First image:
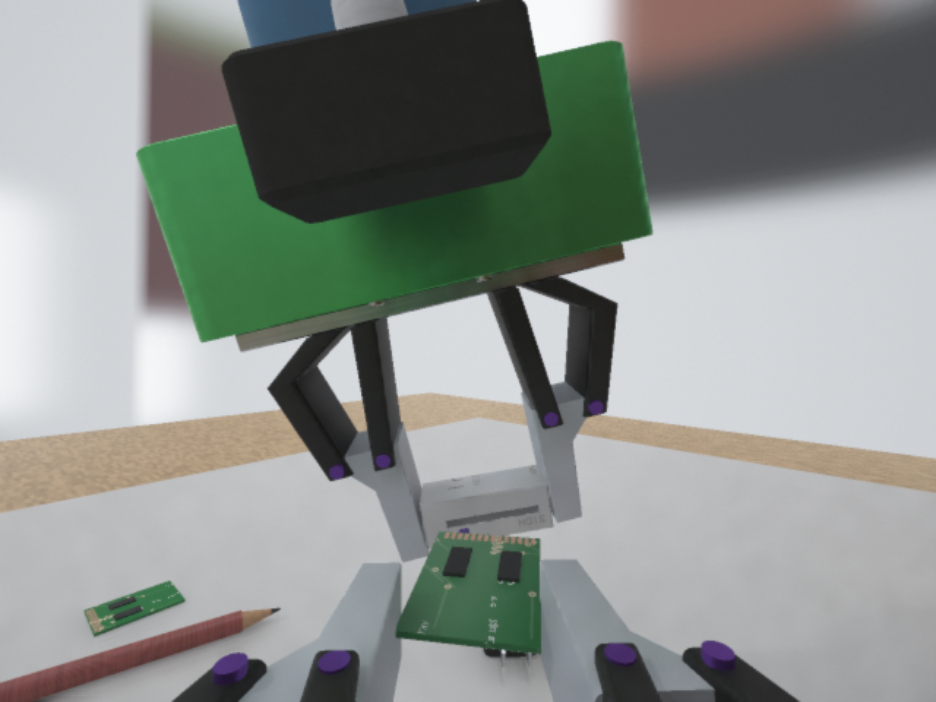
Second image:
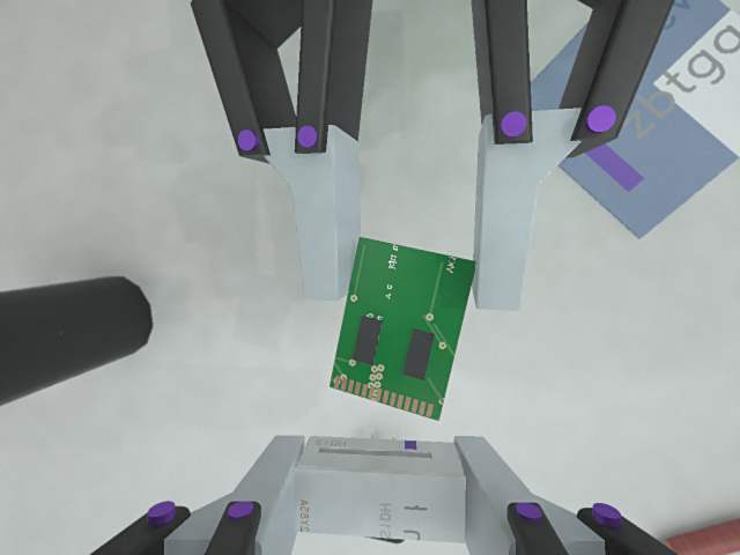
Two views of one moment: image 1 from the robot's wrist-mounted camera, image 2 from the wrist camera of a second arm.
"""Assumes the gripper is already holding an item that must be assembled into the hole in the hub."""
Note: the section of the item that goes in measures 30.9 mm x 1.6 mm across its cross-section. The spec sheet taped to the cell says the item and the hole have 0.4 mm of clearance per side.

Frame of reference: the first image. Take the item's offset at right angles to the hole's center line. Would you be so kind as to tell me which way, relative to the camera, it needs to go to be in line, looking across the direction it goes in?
Away from the camera
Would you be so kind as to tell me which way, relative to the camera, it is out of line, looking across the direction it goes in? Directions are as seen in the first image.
Toward the camera
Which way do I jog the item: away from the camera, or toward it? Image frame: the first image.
away
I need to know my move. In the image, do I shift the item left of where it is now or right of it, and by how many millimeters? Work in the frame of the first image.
Right of it, 2.5 mm
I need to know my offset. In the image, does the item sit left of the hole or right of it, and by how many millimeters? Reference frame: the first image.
Left of it, 2.5 mm
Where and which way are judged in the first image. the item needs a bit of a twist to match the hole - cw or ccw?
ccw
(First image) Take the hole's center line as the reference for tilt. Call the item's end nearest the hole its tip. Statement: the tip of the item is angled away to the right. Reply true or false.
true
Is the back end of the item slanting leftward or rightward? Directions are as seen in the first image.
It slants leftward.
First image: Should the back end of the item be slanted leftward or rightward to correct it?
It should be slanted rightward.
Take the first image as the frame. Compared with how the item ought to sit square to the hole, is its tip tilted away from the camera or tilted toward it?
Away from the camera
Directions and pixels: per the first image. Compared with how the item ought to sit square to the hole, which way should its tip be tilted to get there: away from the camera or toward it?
Toward it
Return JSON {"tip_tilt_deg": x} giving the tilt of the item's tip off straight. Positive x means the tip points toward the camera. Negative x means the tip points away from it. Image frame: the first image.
{"tip_tilt_deg": -4}
